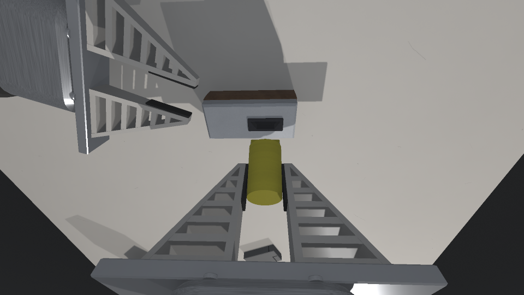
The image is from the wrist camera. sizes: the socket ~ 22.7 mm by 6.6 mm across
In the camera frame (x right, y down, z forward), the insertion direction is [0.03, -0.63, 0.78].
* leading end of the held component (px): (265, 142)
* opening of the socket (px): (265, 125)
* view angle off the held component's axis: 36 deg
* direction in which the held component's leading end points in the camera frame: [0.03, -0.63, 0.78]
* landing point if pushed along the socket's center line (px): (265, 132)
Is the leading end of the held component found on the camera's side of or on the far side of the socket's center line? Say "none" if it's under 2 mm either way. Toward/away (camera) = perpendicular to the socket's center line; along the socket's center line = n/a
far side
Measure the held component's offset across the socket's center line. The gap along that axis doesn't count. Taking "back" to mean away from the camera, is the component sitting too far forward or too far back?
too far back
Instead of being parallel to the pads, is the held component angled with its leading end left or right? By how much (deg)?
0 deg
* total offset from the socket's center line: 7 mm
